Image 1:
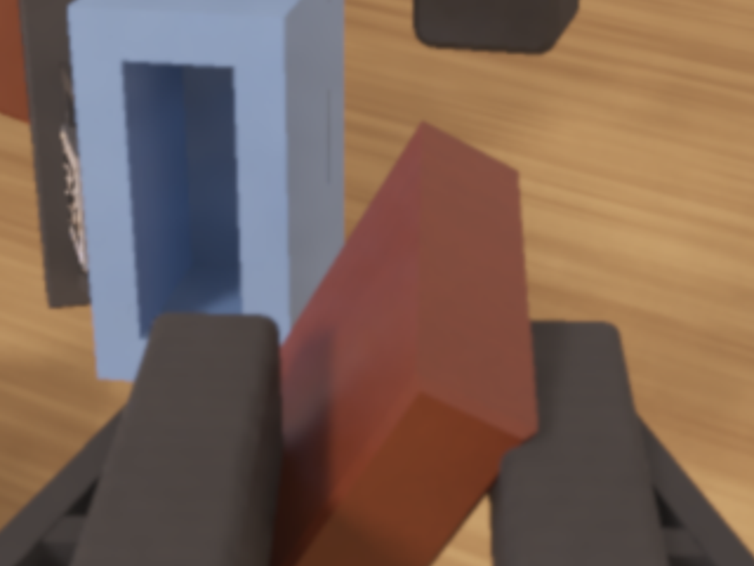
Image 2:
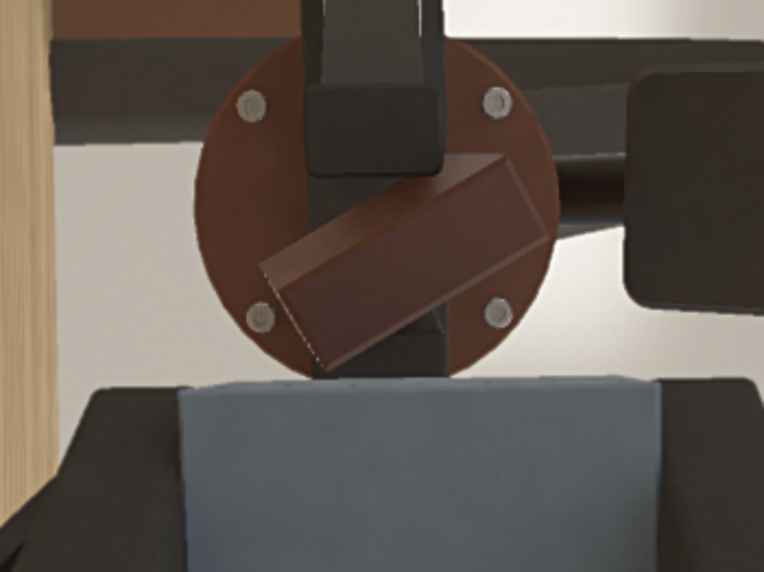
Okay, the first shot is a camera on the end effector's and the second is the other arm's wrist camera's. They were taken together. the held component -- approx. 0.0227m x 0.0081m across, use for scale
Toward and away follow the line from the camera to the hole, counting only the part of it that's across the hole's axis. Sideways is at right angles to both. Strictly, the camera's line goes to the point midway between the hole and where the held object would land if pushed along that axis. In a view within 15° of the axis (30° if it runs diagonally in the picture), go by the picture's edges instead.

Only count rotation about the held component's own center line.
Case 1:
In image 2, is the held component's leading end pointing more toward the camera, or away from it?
toward
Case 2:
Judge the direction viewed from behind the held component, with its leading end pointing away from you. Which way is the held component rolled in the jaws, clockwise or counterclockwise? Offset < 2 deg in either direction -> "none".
clockwise
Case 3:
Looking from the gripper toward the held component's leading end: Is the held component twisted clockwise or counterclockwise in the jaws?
clockwise
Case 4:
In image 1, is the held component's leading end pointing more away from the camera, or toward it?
away
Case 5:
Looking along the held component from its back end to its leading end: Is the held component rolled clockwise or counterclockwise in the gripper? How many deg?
29 deg clockwise
